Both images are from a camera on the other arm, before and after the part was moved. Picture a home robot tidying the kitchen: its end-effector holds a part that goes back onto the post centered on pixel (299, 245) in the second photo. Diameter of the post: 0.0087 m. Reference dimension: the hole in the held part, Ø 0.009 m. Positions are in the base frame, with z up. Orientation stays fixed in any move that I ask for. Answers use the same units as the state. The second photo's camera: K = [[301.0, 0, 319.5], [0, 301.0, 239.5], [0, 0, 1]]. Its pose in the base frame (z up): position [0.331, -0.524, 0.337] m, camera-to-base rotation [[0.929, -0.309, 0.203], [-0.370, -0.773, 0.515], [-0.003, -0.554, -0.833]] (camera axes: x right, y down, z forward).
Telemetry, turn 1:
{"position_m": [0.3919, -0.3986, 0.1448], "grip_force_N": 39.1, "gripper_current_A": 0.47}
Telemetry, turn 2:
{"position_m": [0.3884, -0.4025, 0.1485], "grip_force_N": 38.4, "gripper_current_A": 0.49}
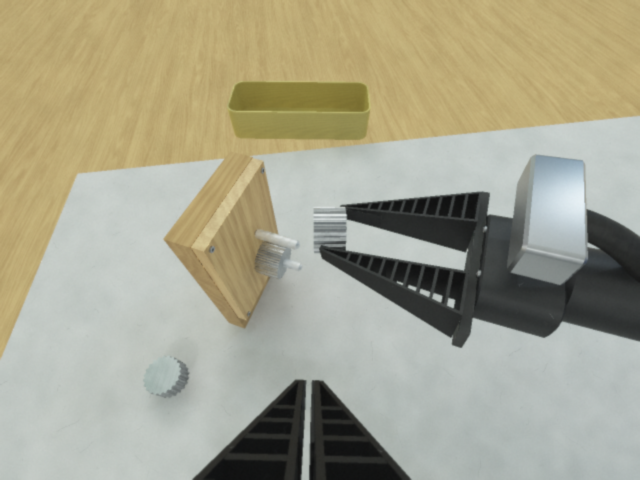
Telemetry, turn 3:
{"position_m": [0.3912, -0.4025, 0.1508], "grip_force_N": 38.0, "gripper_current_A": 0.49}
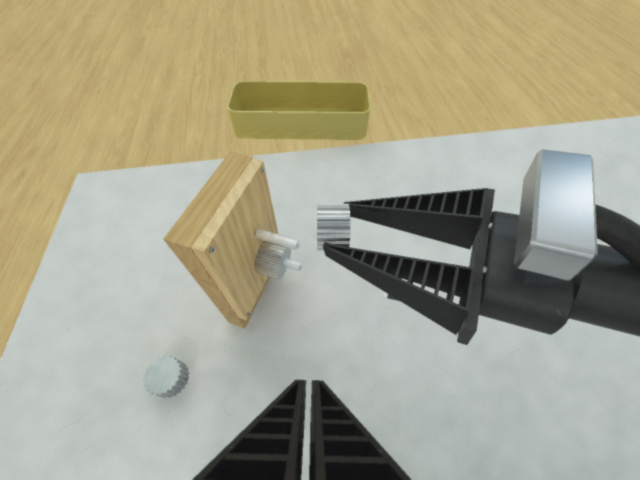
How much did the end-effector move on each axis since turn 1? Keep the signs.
[-0.0007, -0.0039, 0.0060]
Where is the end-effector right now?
[0.3912, -0.4025, 0.1508]
